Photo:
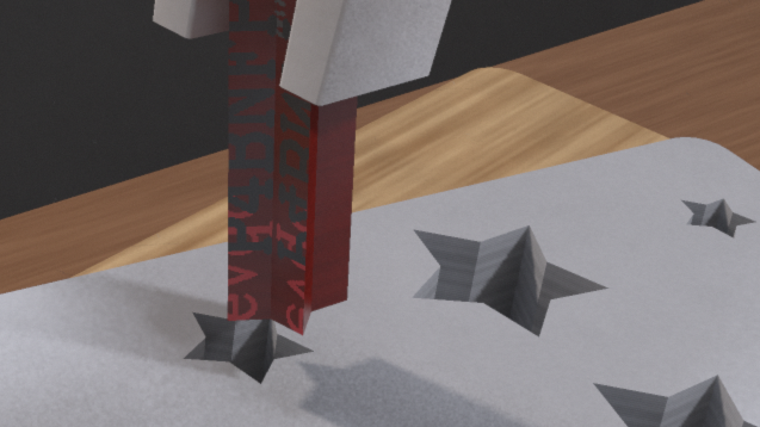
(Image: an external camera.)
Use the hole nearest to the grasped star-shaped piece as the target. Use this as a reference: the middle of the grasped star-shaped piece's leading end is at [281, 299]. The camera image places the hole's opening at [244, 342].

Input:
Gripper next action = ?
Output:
Tilt the grasped star-shaped piece's rear end 5 deg right, pivoting on its leading end. Roll it 4 deg clockwise, as seen from its rear end. Shift the grasped star-shaped piece 4.6 mm left and 2.3 mm away from the camera. Then guide it straight in.

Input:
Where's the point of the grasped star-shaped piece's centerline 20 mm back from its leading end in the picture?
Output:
[284, 179]

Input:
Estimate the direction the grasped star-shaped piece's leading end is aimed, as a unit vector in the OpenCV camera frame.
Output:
[-0.04, 0.82, 0.57]

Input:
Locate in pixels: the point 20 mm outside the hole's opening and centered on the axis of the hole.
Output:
[258, 227]

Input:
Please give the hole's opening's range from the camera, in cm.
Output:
27.3 cm

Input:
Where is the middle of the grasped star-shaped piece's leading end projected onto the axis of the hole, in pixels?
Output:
[251, 287]

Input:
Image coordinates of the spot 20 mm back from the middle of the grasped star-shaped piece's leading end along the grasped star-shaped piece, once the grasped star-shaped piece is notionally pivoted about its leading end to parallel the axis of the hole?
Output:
[297, 179]

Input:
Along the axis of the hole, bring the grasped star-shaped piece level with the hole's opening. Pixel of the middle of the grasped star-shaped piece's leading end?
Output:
[274, 354]

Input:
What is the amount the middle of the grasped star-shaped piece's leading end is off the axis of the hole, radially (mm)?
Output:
5.1 mm

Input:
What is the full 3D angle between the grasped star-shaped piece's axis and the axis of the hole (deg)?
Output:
5 deg
